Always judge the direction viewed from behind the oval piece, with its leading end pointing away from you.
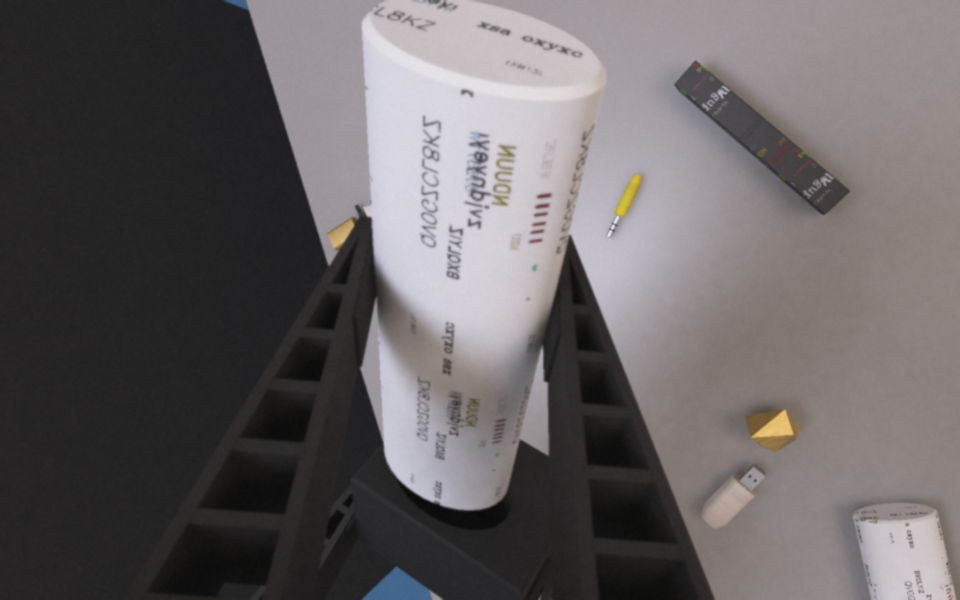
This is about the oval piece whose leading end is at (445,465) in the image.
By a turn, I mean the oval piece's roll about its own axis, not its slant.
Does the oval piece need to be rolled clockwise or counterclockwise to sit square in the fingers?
counterclockwise
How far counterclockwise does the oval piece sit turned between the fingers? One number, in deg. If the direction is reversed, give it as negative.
-24.2
